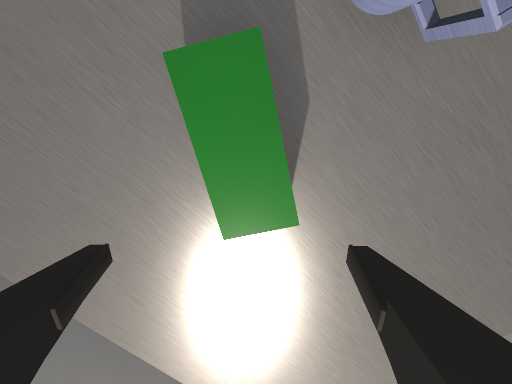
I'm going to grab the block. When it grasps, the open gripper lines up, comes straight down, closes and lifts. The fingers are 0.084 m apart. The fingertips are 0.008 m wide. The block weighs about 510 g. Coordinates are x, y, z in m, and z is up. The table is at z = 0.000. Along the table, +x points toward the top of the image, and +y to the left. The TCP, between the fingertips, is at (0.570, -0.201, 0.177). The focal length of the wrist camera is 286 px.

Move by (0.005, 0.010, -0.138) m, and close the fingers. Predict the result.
It's held firmly, and lifts cleanly.

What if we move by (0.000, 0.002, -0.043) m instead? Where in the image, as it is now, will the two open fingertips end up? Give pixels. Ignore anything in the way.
(148, 200) and (318, 200)

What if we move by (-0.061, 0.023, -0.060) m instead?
(139, 275) and (271, 276)

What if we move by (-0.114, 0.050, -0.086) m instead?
(128, 306) and (234, 307)

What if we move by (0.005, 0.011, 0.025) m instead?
(24, 289) and (335, 291)

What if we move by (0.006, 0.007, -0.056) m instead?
(146, 180) and (305, 180)

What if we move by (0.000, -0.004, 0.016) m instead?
(99, 282) and (373, 283)

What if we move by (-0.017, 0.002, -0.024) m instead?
(138, 251) and (322, 252)

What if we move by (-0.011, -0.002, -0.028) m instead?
(149, 236) and (331, 237)
